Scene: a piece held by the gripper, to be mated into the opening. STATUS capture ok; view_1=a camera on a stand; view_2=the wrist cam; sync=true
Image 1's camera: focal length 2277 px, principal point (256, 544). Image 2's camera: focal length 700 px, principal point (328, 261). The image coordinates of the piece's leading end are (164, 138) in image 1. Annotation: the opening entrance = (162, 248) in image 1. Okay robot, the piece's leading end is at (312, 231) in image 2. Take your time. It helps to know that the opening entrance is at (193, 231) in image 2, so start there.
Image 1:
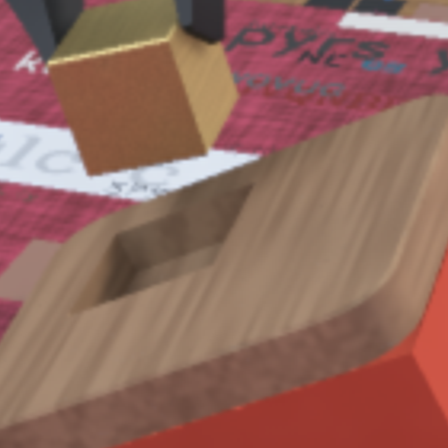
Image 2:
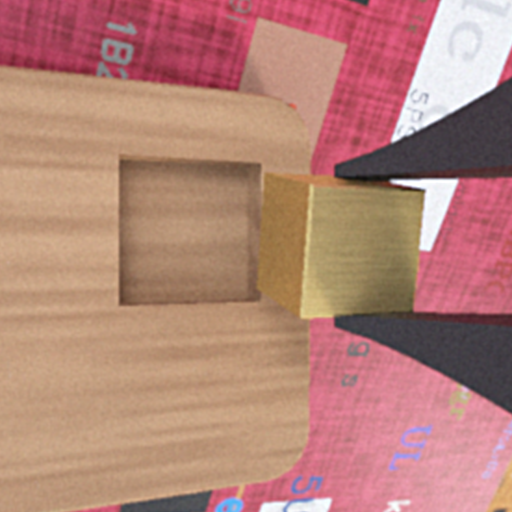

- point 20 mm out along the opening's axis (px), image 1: (106, 151)
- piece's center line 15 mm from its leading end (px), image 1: (138, 62)
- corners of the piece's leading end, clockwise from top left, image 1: (125, 121), (236, 100), (206, 156), (91, 177)
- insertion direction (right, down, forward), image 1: [0.45, 0.77, 0.45]
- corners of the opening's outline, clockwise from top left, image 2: (118, 153), (261, 162), (261, 301), (118, 306)
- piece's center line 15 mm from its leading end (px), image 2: (346, 244)
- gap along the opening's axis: 11 mm
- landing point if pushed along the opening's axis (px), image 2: (290, 232)
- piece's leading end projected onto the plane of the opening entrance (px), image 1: (194, 190)
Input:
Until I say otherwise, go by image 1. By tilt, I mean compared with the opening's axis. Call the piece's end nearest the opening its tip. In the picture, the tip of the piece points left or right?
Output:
left
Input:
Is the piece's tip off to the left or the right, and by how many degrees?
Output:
The left, 9°
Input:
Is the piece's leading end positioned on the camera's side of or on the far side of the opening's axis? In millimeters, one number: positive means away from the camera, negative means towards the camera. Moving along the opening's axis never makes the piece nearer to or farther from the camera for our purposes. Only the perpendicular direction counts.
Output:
19
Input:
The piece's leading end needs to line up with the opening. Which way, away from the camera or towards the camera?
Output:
towards
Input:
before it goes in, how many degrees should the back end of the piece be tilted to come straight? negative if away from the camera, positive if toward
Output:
-5°
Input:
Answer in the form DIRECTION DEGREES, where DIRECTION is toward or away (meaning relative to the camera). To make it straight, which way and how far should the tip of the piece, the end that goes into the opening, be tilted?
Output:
toward 5
